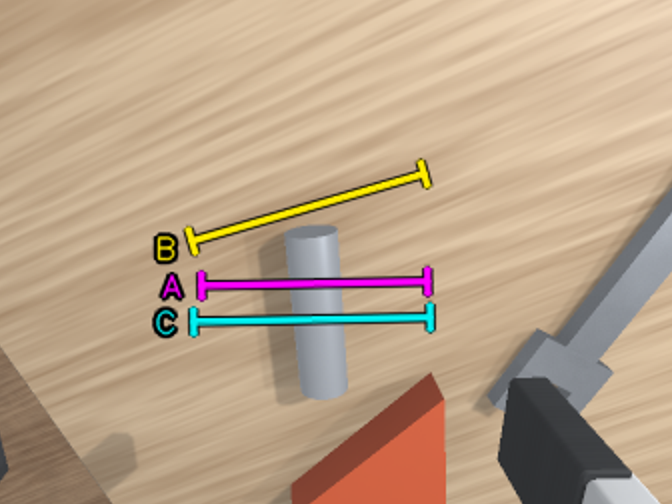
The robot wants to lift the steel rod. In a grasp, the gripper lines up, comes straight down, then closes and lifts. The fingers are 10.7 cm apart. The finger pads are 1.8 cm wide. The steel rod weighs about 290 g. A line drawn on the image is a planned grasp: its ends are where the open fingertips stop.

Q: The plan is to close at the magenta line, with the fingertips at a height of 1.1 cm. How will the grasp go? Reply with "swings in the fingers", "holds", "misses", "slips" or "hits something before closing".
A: holds
